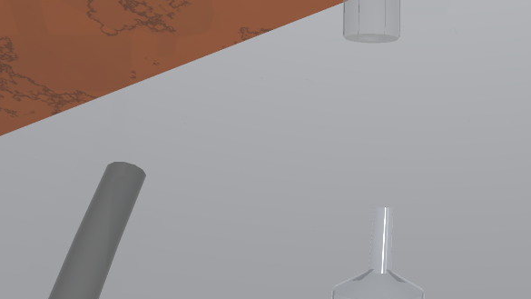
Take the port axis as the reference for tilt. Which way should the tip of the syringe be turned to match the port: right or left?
Left
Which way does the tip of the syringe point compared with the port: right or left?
Right
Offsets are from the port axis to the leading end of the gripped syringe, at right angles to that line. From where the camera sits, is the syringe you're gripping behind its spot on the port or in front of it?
In front
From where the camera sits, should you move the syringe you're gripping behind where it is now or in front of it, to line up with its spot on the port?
Behind
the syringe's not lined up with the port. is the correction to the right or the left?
to the left
